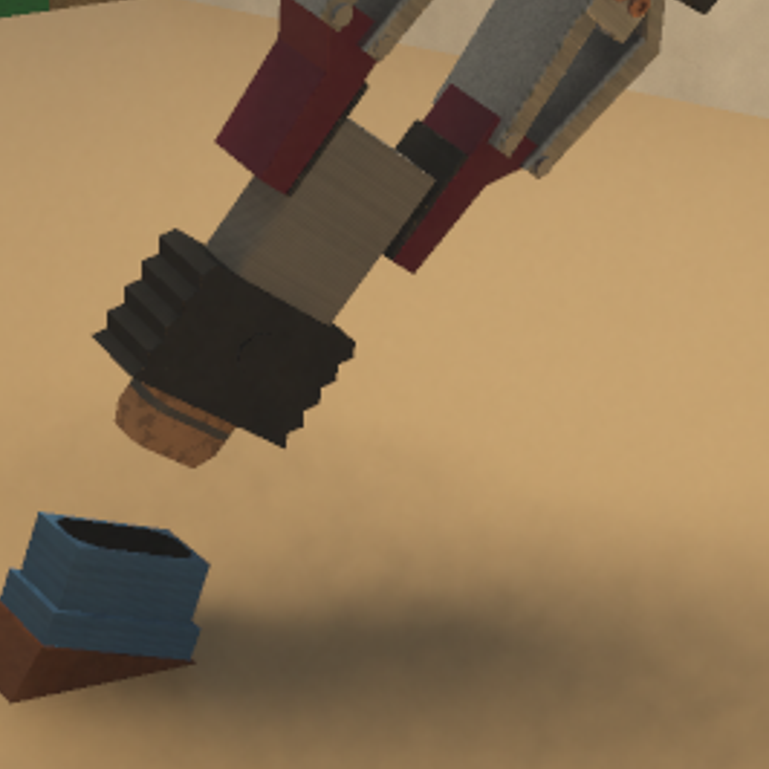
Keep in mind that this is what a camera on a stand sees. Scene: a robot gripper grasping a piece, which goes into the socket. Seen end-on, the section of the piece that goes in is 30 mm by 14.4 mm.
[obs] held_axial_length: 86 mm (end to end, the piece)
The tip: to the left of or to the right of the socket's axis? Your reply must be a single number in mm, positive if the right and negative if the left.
0.0
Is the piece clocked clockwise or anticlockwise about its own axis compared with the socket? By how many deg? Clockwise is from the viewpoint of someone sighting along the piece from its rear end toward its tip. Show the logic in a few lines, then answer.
Across its tip, its midline runs from [142, 431] to [168, 458]
Matched to the socket, that would run from [145, 432] to [165, 456]
So it's rolled about 10° anticlockwise
Answer: 10 degrees anticlockwise
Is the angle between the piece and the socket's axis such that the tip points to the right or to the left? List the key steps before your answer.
Tip at [155, 444]
50 mm back along its center line: [279, 270]
If it were straight, that would be at [220, 241]
The difference has a component of 64.8 px to the right
At about 4.35 px/mm, that's 64.8 / 4.35 = 14.9 mm
Its rear end leans asin(14.9 / 50) = 17° that way, so its tip points to the left
Answer: left
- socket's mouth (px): [124, 538]
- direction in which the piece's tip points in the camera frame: [-0.56, 0.78, 0.29]
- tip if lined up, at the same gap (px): [153, 450]
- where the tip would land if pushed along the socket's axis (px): [127, 531]
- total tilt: 17 degrees
